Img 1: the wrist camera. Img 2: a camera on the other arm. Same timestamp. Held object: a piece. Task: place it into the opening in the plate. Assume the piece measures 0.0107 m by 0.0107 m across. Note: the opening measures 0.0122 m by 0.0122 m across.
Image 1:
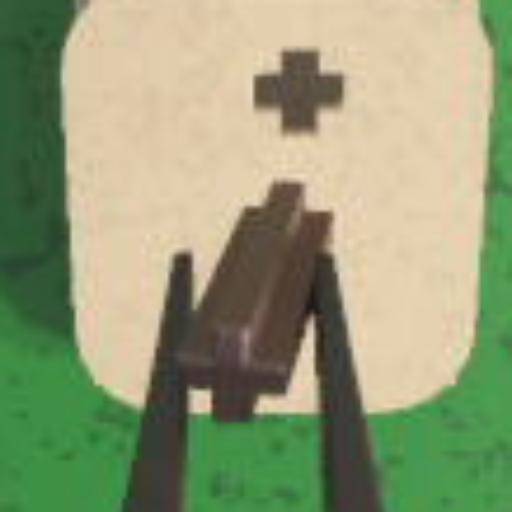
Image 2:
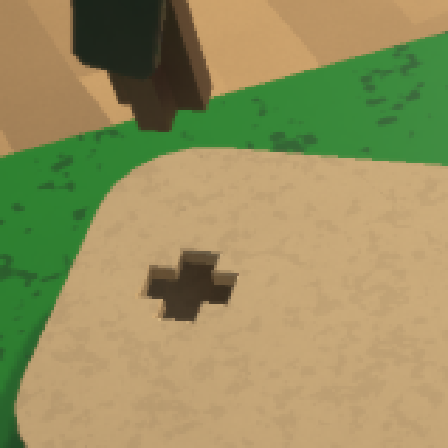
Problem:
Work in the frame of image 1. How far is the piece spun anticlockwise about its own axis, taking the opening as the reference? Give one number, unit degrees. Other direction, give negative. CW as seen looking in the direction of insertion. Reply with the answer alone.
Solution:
0
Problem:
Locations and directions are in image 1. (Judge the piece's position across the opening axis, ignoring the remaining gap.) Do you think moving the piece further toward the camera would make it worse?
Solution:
No
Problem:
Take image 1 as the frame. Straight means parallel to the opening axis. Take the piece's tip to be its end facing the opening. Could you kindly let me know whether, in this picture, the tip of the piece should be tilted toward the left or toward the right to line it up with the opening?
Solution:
The tip should be tilted toward the left.
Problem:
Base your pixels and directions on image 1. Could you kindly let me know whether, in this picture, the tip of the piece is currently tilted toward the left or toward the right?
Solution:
The tip is tilted toward the right.
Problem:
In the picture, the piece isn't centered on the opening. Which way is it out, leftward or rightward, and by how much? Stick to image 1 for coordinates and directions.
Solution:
Leftward, 3 mm
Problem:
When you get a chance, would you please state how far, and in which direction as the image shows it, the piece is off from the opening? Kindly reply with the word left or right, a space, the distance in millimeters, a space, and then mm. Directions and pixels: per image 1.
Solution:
left 3 mm
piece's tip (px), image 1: [289, 221]
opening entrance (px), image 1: [298, 92]
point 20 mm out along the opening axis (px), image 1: [304, 144]
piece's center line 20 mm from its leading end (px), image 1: [260, 297]
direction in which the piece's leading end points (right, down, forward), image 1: [0.18, -0.39, 0.90]
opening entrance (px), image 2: [187, 284]
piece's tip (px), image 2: [167, 99]
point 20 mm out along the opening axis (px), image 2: [163, 177]
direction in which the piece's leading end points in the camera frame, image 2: [0.08, 0.59, 0.80]
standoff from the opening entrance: 36 mm
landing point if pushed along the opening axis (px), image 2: [209, 300]
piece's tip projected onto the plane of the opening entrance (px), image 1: [281, 117]
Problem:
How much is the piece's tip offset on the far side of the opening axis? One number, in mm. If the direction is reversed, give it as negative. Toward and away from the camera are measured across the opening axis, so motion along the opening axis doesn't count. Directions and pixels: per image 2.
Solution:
-4
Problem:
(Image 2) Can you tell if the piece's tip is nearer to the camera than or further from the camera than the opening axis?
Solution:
nearer
